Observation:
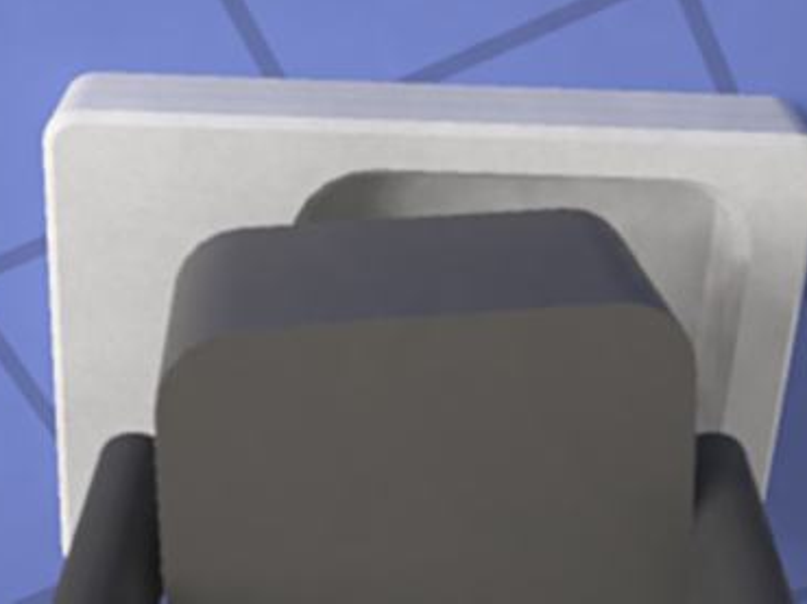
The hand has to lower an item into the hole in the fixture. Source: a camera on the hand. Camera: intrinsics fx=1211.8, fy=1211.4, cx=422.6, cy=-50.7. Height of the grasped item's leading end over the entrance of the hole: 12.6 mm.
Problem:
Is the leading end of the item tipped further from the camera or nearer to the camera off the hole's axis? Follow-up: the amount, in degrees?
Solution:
Further, 7 deg
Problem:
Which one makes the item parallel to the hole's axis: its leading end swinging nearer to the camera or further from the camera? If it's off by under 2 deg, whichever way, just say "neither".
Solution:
Nearer
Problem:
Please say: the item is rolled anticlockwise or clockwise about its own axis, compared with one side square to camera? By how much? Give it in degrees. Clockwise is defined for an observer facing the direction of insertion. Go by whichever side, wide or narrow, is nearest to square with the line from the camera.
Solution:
Clockwise, 9 deg
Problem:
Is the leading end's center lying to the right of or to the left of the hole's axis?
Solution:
Left
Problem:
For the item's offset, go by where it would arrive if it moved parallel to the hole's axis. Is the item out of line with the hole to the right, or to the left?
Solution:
left
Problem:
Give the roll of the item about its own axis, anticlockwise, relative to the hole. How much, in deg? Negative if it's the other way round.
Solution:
3
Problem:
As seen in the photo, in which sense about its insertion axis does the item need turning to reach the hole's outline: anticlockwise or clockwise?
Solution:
clockwise
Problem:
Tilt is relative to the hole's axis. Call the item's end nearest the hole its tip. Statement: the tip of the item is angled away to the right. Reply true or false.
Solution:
false
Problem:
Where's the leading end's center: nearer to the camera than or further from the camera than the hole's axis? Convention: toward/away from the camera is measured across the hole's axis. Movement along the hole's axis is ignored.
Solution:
Nearer
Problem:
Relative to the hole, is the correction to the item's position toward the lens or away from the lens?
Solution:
Away from the lens
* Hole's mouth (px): (510, 372)
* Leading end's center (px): (408, 427)
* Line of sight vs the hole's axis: 38 deg
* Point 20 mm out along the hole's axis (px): (530, 486)
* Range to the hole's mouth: 16.6 cm
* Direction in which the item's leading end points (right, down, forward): [-0.12, -0.19, 0.97]
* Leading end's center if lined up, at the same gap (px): (522, 441)
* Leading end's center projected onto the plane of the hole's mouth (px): (405, 358)
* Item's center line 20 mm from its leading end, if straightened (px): (414, 562)
